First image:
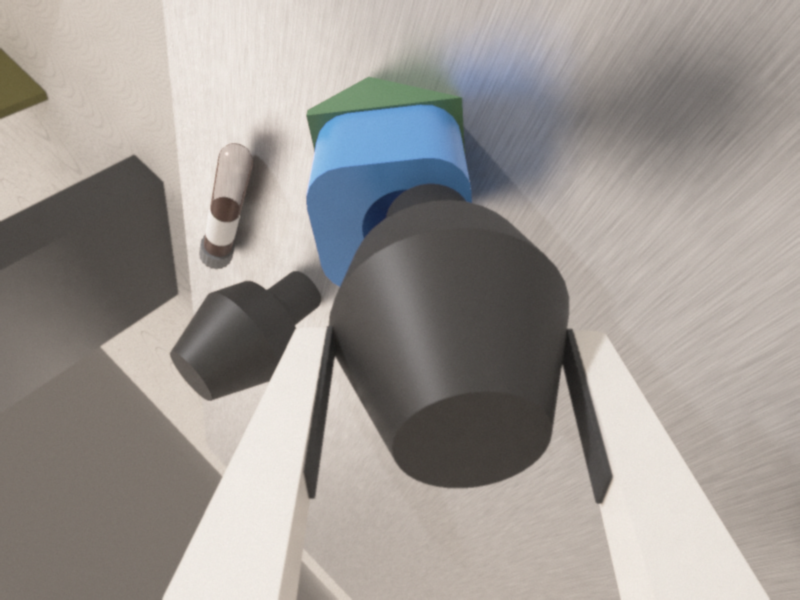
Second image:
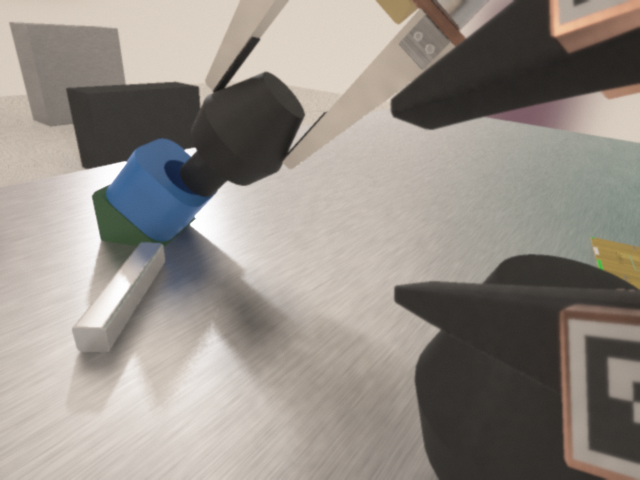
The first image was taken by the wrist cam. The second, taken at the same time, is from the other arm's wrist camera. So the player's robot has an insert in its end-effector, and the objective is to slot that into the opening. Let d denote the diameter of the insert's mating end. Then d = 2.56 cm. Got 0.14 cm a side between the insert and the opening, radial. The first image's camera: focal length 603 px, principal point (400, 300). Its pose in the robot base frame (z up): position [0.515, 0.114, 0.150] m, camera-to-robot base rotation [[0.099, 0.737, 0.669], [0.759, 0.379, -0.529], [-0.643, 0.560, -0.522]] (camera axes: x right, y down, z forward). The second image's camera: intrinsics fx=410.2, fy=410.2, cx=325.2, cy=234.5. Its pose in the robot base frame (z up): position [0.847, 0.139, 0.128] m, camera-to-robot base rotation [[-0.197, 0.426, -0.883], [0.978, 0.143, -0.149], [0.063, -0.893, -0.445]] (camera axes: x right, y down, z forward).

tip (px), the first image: (428, 219)
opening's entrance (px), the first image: (408, 229)
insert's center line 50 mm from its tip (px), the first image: (451, 336)
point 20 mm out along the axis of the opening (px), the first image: (409, 270)
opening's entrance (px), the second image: (185, 177)
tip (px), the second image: (196, 181)
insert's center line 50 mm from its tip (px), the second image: (248, 130)
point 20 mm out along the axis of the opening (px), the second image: (203, 155)
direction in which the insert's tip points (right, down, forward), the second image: [-0.73, 0.54, 0.41]
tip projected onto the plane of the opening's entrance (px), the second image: (195, 182)
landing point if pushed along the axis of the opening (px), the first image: (427, 217)
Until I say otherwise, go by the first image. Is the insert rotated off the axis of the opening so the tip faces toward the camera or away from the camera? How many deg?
0°
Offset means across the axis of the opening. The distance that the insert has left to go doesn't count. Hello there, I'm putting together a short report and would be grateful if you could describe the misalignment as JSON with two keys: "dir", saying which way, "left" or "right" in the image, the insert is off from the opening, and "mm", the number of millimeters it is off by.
{"dir": "right", "mm": 6.1}
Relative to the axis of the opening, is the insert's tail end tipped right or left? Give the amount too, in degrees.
right, 4°
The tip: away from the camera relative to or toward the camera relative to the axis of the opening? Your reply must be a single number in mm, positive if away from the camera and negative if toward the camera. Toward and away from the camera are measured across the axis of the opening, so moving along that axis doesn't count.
-4.1
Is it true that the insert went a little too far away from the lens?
No
